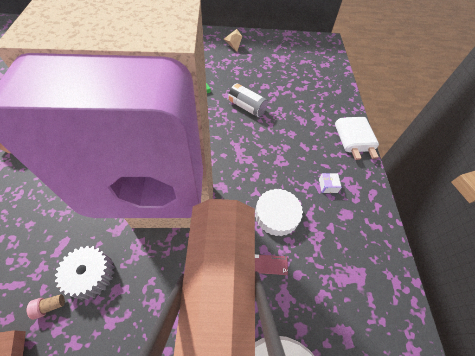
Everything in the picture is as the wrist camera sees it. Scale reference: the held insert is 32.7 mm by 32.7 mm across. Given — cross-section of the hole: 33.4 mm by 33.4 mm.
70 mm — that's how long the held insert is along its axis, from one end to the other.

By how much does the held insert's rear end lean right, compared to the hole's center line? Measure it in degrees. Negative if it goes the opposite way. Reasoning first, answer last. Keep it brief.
Tip at (223, 212)
50 mm back along its center line: (217, 314)
If it were straight, that would be at (223, 314)
The difference has a component of 4.7 px left
At about 2.2 px/mm, that's 4.7 / 2.2 = 2.1 mm
Its rear end leans asin(2.1 / 50) = 2° that way, so its tip points right
=> -2
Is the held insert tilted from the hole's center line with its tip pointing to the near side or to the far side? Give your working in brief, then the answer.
If it were straight, the held insert would be seen about 65° from end-on
It's seen about 67° from end-on
Its rear end leans 67 - 65 = 2° to the far side, so its tip points to the near side
=> near side
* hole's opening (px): (144, 193)
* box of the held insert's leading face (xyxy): [193, 199, 254, 223]
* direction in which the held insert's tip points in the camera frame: [0.03, -0.86, 0.51]
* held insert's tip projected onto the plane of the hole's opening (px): (224, 195)
